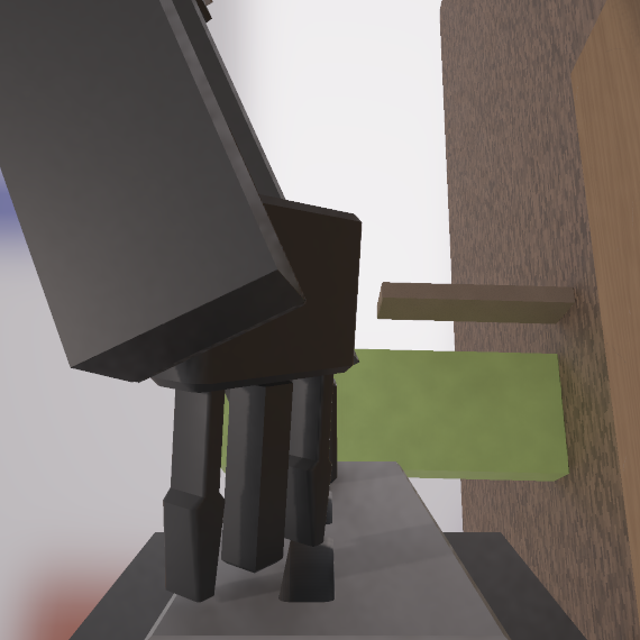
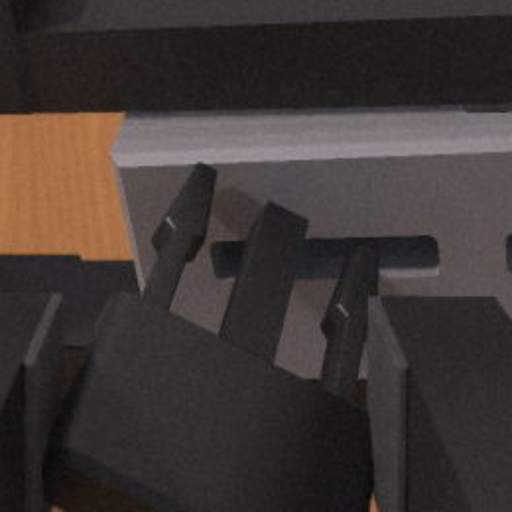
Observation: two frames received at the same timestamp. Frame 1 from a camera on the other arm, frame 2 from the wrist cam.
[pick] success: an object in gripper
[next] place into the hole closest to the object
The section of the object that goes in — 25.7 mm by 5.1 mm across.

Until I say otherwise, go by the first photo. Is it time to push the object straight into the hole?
Not yet. Swing the object's rear end 3° to the left and 6° further from the camera, pivoting on its tip. Roll it 33° anticlockwise, as seen from its rear end. Move the object 7 mm to the right and 4 mm further from the camera. Then slide it straight in.

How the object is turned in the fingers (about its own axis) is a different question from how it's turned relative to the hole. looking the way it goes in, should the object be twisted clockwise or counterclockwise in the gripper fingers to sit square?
counterclockwise

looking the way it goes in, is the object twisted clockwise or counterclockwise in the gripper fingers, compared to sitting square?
clockwise
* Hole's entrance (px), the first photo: [309, 564]
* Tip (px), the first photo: [252, 563]
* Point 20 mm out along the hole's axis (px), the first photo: [309, 400]
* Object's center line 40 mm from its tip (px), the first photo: [271, 219]
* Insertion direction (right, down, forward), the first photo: [0.00, 1.00, -0.05]
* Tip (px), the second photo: [280, 221]
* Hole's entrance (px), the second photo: [323, 258]
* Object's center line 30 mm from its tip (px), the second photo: [220, 437]
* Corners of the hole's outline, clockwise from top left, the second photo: [208, 241], [437, 235], [441, 276], [215, 281]
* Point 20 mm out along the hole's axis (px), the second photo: [310, 387]
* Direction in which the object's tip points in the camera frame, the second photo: [0.24, -0.50, 0.83]
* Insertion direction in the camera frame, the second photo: [0.15, -0.44, 0.89]
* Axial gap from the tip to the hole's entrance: 1 mm
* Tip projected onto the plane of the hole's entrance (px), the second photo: [281, 213]
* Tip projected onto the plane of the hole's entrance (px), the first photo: [252, 575]

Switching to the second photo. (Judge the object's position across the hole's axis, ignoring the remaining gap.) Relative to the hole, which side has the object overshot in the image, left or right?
Left

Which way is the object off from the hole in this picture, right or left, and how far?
Left, 5 mm
